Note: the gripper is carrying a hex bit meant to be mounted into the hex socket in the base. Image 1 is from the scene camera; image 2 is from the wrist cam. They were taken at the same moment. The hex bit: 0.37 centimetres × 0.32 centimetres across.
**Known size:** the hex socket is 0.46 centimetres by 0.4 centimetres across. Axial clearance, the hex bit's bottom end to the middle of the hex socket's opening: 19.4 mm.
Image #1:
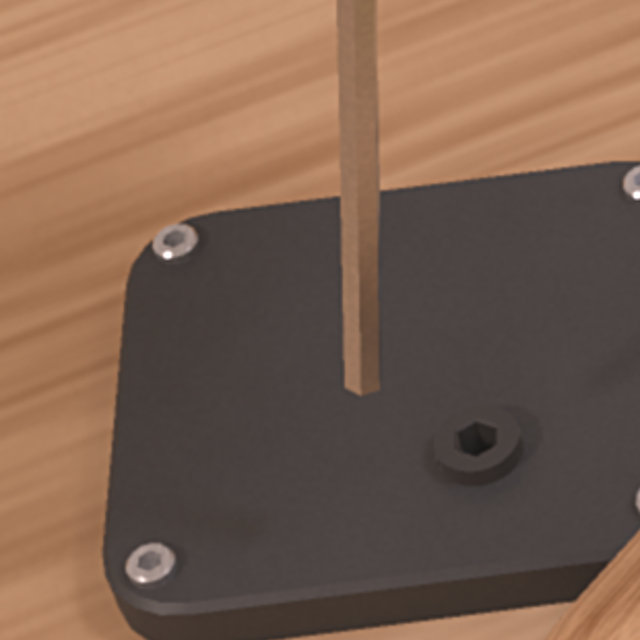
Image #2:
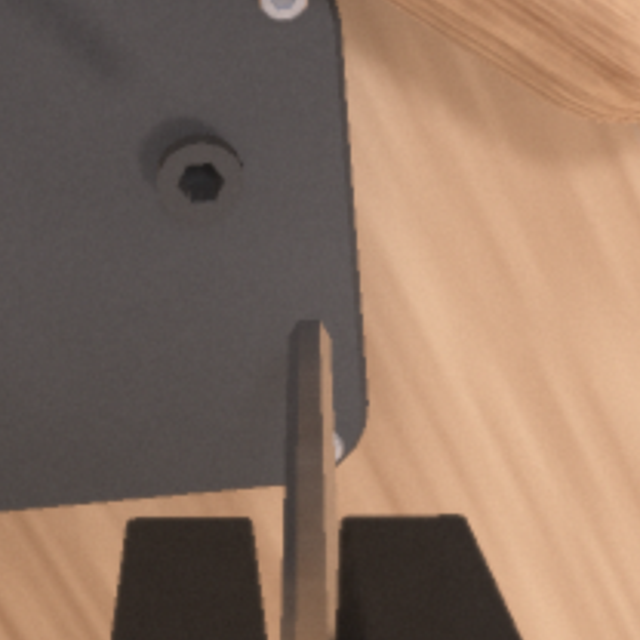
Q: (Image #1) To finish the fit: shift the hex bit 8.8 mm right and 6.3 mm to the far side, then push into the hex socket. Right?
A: Not yet. Swing the hex bit's rear end 12° left and 2° to the near side, pivoting on its tip. Turn it 6° counterclockwise, as seen from its rear end. Then make that move, and guide it straight in.

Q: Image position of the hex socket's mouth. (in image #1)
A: x=476, y=437

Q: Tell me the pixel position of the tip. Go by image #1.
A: x=363, y=383

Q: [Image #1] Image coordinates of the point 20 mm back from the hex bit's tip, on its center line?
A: x=360, y=226

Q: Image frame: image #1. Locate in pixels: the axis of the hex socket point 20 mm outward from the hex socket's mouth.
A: x=438, y=306

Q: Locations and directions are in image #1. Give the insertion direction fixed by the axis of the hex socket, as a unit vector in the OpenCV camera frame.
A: [0.07, 0.69, 0.72]

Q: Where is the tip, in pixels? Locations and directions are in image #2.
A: x=309, y=336

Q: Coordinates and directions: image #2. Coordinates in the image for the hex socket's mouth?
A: x=200, y=183

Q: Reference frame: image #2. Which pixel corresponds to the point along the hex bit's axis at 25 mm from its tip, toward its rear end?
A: x=309, y=443

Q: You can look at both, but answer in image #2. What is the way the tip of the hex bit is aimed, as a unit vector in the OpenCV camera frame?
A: [0.12, -0.20, 0.97]

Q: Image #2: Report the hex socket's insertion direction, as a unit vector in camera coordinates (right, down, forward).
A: [0.01, -0.37, 0.93]

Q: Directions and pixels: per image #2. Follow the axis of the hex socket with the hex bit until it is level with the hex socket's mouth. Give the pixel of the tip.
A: x=288, y=240

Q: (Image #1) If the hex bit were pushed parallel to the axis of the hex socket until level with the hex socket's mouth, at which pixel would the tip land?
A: x=403, y=510
